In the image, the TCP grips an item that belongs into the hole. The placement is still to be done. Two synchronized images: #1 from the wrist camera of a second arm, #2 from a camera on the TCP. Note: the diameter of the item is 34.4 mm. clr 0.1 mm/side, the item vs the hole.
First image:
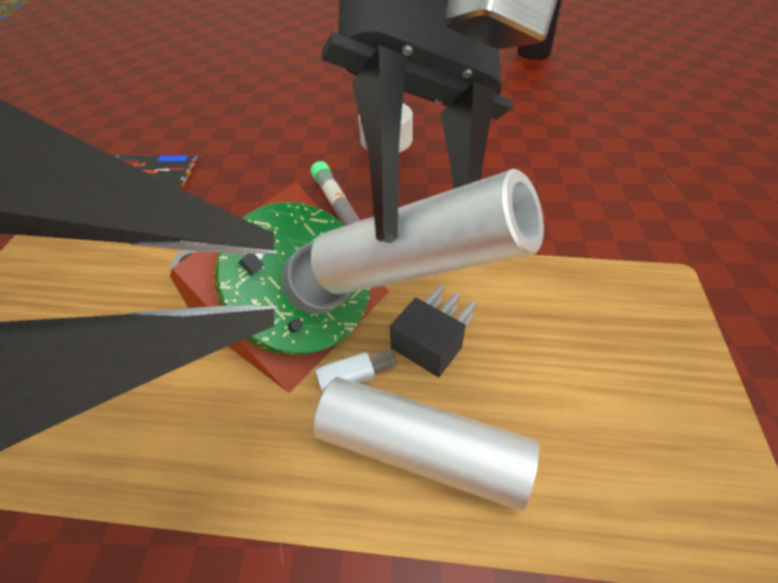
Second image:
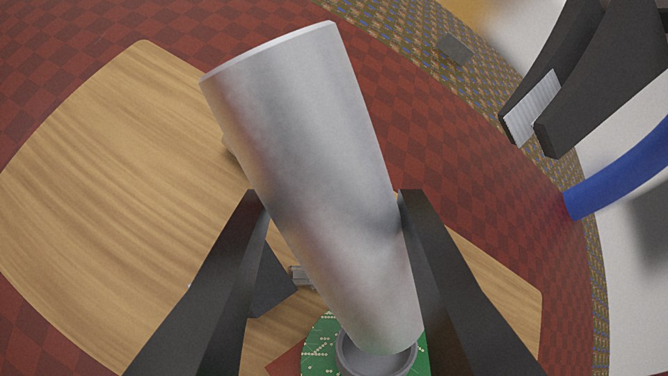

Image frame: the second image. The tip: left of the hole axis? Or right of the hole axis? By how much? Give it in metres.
right, 0.0013 m
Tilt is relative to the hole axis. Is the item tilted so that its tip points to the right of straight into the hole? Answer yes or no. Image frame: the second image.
yes
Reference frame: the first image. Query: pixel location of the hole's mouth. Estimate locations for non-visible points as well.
[322, 275]
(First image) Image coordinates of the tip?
[335, 262]
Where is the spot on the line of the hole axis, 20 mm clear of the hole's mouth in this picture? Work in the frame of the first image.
[334, 266]
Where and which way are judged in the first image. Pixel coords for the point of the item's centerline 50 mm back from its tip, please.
[407, 243]
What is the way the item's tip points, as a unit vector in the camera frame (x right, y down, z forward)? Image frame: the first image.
[-0.76, 0.15, 0.64]
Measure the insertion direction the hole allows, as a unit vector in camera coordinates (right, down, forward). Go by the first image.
[-0.48, 0.23, 0.85]
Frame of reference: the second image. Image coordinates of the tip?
[386, 319]
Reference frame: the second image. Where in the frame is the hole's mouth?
[377, 343]
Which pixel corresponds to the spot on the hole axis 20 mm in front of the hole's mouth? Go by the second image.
[382, 324]
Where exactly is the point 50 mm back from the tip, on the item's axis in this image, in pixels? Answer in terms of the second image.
[349, 239]
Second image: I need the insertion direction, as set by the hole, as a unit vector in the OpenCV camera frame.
[0.00, 0.84, 0.54]
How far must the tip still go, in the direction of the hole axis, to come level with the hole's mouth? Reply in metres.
0.0245 m
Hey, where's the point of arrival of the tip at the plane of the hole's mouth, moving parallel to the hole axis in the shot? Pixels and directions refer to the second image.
[379, 344]
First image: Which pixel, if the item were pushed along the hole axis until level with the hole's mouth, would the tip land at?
[320, 274]
